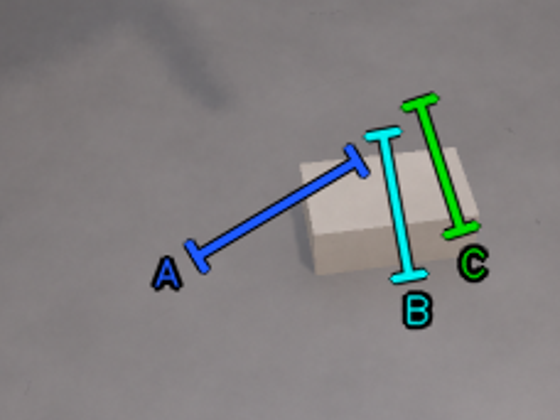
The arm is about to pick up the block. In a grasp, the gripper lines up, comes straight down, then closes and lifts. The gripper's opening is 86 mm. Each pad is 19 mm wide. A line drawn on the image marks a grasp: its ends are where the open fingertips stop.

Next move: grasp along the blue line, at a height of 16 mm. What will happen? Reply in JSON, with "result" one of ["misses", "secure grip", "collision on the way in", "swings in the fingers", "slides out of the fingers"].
{"result": "collision on the way in"}
